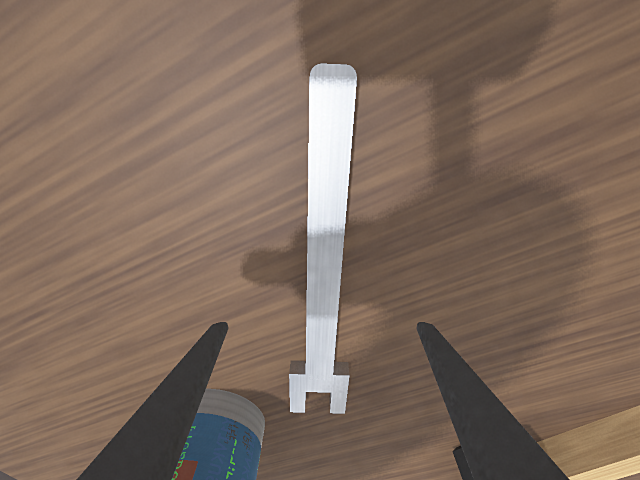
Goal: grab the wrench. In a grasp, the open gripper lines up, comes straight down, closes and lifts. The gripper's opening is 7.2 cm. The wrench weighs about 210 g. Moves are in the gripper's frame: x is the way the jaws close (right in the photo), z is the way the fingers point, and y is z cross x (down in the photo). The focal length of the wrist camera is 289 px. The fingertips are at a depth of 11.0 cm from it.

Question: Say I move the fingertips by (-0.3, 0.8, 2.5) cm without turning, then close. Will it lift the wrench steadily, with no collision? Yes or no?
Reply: Yes
